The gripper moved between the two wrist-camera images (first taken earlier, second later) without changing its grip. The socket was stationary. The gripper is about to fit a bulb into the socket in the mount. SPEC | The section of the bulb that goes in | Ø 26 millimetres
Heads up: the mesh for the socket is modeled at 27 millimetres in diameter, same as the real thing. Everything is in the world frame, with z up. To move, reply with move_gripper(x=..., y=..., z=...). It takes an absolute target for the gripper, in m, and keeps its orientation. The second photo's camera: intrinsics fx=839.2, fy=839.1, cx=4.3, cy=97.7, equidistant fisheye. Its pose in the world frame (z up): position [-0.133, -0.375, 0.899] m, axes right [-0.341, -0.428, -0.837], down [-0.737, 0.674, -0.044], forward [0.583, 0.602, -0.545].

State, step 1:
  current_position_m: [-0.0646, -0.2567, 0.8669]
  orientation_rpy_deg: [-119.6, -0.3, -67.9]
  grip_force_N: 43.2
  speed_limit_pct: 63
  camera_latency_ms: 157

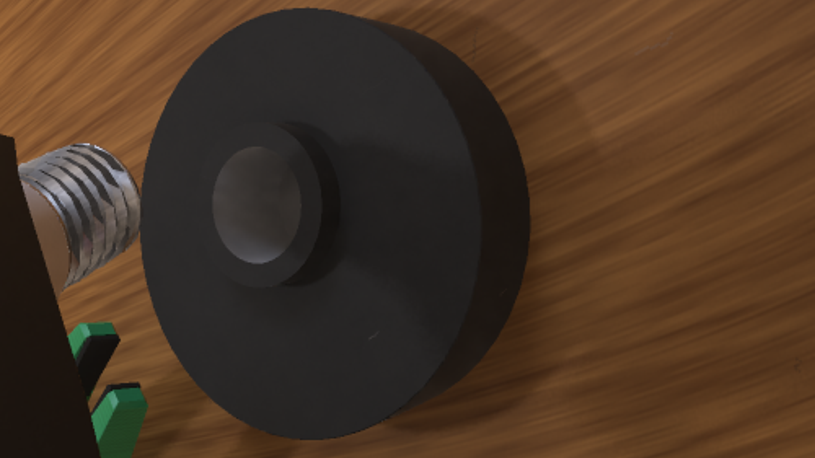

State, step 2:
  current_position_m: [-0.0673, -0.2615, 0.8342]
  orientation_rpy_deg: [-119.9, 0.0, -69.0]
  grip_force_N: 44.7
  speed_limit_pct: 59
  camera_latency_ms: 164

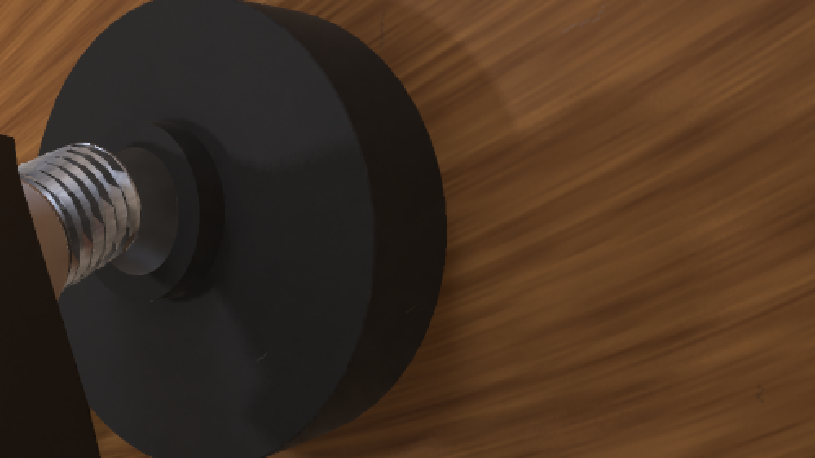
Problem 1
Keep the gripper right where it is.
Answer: move_gripper(x=-0.0673, y=-0.2615, z=0.8342)
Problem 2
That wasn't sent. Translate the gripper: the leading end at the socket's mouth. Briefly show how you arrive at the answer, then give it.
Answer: Now at [-0.0673, -0.2615, 0.8342]
Move by [-0.0055, -0.0026, -0.0063]
x: -0.0673 - 0.0055 = -0.0728
y: -0.2615 - 0.0026 = -0.2641
z: 0.8342 - 0.0063 = 0.8279
So: move_gripper(x=-0.0728, y=-0.2641, z=0.8279)
